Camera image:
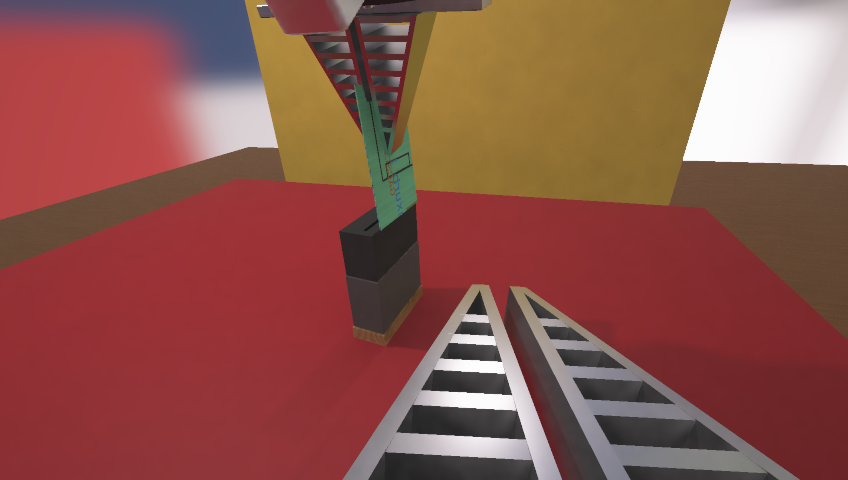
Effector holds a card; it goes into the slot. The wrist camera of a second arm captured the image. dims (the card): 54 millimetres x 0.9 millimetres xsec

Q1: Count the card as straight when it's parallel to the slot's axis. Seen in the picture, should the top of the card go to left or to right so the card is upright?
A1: right
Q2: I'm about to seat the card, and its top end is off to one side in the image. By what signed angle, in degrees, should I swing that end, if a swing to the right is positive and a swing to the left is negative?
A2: 4°
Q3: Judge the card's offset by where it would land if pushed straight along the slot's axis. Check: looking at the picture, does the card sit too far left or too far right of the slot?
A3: Too far right
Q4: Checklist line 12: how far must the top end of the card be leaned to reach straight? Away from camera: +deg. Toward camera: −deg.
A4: -2°
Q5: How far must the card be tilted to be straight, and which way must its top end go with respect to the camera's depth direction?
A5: 2 degrees, top end toward the camera
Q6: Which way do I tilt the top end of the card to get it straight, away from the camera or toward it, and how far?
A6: Toward the camera, 2 degrees
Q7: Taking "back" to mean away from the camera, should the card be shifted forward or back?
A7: back
